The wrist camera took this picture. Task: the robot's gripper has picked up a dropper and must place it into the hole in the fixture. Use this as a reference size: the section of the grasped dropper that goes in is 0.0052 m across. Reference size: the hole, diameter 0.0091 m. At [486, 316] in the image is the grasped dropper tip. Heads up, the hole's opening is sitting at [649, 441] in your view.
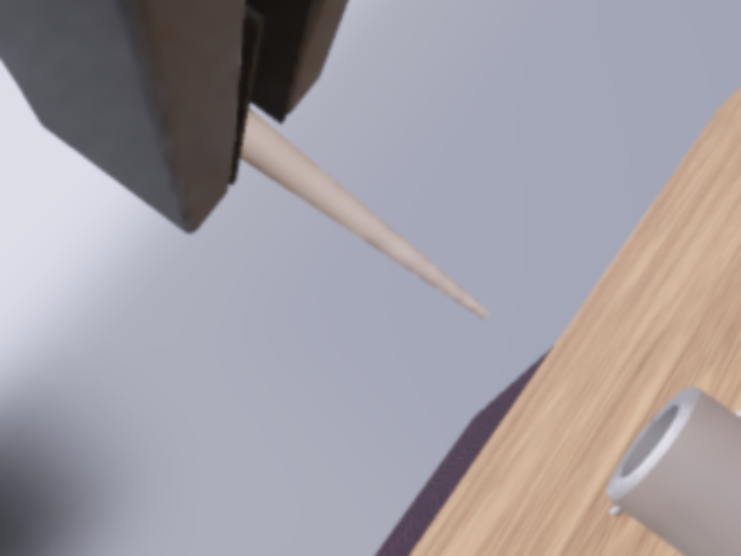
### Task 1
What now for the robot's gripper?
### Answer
It's lined up and straight, so push it straight in.
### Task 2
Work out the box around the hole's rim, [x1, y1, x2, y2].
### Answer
[620, 404, 678, 478]
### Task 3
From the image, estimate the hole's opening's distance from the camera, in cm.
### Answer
15.1 cm
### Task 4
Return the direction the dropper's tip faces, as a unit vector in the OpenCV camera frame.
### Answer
[0.77, 0.61, -0.20]
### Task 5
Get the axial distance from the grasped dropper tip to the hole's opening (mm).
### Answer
20 mm
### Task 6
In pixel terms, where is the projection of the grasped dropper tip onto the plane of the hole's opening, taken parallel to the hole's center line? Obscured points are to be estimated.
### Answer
[653, 435]
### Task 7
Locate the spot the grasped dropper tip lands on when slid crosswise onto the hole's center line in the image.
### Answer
[482, 321]
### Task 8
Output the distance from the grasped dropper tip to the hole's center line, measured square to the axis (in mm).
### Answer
1 mm
